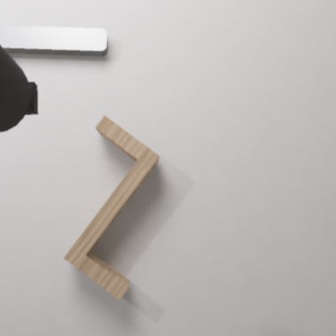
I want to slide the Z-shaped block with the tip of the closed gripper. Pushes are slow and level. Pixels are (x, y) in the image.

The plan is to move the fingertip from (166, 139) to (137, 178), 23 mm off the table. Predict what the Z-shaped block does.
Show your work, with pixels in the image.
In the image, it goes mostly down.
The center of mass is at (113, 207).
The push's line passes through the center of mass.
Pushing down, through the center of mass, slides it with almost no turn.
Answer: It slides along with almost no turn.
